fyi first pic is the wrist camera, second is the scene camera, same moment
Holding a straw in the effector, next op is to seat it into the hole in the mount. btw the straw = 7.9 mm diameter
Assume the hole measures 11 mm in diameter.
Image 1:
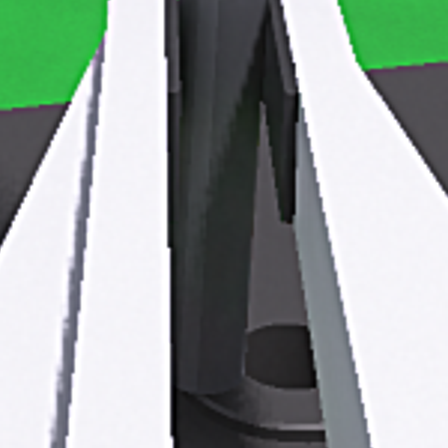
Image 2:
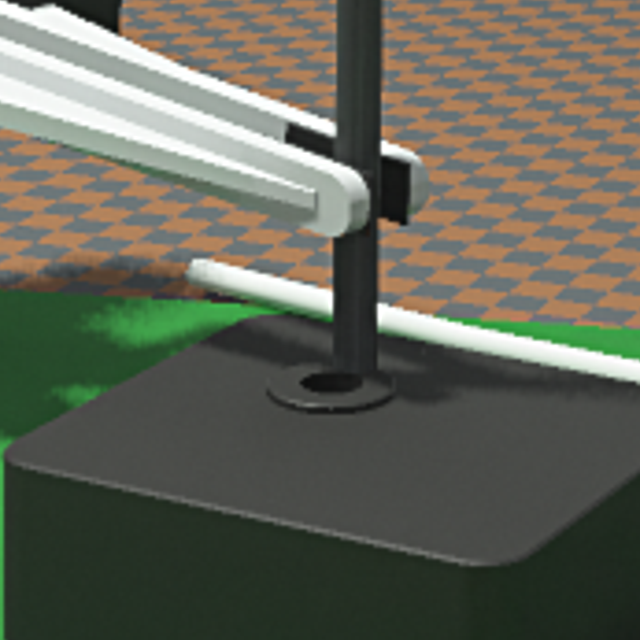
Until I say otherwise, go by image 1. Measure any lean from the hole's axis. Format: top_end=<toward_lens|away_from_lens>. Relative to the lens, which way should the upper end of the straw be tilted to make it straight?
top_end=toward_lens

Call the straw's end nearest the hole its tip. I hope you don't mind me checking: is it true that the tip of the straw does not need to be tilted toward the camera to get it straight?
Yes

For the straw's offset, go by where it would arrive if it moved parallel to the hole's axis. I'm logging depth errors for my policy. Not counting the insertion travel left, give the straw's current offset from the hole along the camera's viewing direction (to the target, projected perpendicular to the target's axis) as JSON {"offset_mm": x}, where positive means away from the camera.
{"offset_mm": -4}

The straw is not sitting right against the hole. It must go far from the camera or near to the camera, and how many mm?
Far from the camera, by 4 mm.

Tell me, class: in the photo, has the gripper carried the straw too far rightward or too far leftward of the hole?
It has carried it too far leftward.

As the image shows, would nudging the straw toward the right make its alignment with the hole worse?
No

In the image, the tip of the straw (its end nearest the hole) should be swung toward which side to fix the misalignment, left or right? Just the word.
right

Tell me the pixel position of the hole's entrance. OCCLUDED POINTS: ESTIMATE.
(291, 355)

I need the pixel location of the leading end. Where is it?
(202, 370)

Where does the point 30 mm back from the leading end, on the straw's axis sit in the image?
(218, 76)

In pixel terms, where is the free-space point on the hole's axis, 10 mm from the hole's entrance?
(294, 264)

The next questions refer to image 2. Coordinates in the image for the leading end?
(354, 365)

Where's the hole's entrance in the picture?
(331, 383)

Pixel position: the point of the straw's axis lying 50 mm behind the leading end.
(358, 94)

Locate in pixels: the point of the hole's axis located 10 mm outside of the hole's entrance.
(332, 328)

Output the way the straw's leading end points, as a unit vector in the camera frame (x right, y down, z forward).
[-0.04, 0.97, 0.25]

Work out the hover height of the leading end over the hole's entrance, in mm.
0 mm

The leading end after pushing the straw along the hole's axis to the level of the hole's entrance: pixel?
(354, 366)

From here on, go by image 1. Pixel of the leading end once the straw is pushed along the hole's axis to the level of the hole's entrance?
(202, 373)

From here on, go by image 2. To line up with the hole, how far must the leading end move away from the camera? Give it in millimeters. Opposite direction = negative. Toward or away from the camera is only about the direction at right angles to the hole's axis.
-8

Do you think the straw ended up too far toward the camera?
No
